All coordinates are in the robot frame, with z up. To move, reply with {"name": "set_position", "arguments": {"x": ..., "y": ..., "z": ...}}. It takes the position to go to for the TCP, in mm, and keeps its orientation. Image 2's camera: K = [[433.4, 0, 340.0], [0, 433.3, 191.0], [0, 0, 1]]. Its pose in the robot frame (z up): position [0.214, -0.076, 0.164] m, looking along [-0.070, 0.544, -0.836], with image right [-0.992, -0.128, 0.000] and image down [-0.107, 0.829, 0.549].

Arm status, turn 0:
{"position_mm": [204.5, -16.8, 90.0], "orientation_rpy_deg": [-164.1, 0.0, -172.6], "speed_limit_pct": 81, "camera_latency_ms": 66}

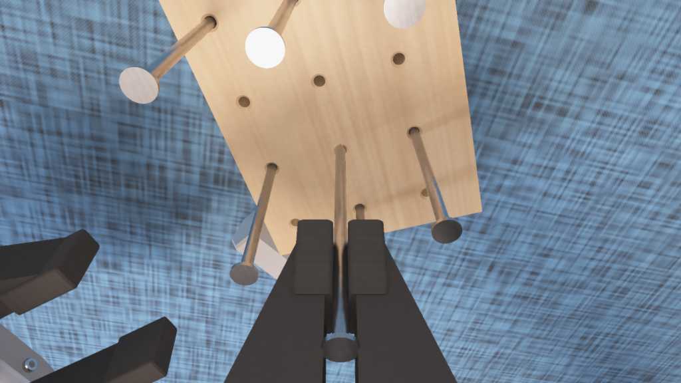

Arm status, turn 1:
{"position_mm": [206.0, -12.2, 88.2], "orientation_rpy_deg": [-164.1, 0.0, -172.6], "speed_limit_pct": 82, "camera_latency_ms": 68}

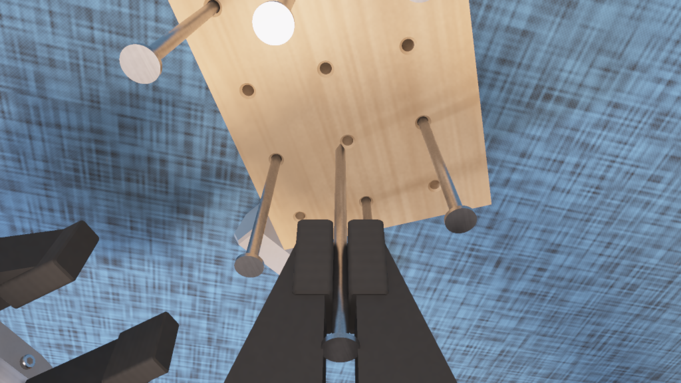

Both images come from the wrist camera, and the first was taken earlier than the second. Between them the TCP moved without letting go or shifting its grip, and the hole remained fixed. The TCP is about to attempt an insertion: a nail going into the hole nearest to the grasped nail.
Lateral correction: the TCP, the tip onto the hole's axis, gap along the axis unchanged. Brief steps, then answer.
Now at [206.0, -12.2, 88.2]
Move by [-2.2, -1.1, 0.0]
x: 206.0 - 2.2 = 203.8
y: -12.2 - 1.1 = -13.3
z: 88.2 + 0.0 = 88.2
Answer: {"name": "set_position", "arguments": {"x": 203.8, "y": -13.3, "z": 88.2}}

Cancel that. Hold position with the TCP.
{"name": "set_position", "arguments": {"x": 206.0, "y": -12.2, "z": 88.2}}

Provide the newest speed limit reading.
82%

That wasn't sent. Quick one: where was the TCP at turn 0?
[204.5, -16.8, 90.0]

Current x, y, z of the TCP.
[206.0, -12.2, 88.2]
